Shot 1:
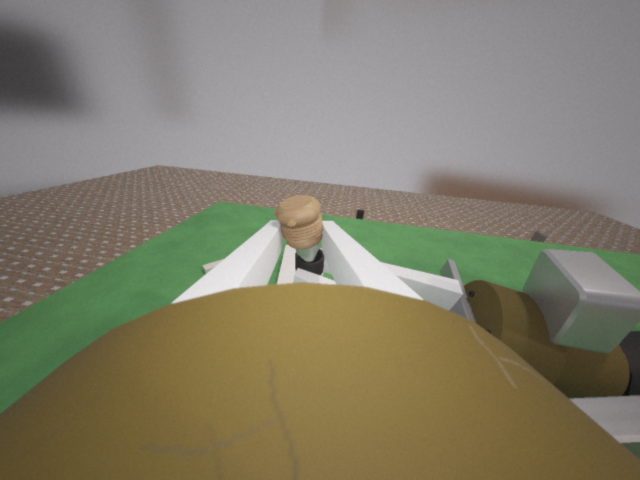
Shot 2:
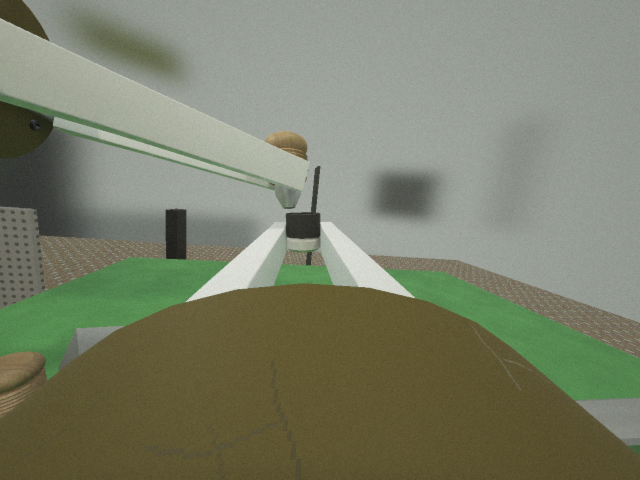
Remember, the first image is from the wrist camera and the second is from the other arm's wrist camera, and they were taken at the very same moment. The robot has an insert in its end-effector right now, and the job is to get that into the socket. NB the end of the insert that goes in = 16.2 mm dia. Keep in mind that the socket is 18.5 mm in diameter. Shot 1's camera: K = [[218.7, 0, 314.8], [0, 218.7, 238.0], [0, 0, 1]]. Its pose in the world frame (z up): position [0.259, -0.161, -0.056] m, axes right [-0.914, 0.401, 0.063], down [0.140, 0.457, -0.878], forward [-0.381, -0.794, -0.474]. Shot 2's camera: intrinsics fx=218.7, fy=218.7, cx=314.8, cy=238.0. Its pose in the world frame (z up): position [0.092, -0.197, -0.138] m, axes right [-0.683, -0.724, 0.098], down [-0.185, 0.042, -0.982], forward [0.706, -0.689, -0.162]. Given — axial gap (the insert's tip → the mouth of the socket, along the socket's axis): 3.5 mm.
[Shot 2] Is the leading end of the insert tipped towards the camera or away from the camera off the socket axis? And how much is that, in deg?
towards, 12°
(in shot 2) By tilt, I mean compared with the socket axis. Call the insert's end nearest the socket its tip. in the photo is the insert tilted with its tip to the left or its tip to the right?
right
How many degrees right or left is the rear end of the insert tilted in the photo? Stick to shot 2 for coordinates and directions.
2° left.
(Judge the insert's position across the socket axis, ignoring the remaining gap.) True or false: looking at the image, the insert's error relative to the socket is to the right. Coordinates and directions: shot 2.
False
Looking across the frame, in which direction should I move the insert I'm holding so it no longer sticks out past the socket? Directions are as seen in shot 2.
To the right.
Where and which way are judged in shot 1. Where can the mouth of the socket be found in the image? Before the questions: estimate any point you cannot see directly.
(309, 254)
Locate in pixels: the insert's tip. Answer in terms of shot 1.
(309, 258)
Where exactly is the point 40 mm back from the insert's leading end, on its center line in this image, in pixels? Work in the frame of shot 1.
(297, 207)
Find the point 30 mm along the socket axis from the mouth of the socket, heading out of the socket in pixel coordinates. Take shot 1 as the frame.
(310, 219)
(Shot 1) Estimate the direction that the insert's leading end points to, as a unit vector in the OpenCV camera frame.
[0.17, 0.82, 0.54]
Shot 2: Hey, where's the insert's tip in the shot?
(289, 207)
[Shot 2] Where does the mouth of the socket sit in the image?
(303, 213)
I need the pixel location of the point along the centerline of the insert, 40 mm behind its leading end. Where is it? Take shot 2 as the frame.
(285, 145)
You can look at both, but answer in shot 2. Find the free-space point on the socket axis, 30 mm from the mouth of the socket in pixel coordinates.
(302, 164)
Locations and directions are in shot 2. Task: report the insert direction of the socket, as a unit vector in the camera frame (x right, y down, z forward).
[0.01, 0.98, 0.17]
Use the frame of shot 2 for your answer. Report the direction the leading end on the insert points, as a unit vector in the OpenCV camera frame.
[0.06, 1.00, -0.03]
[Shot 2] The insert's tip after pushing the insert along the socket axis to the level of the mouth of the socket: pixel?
(289, 213)
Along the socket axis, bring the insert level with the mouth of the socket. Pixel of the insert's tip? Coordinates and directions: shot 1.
(309, 262)
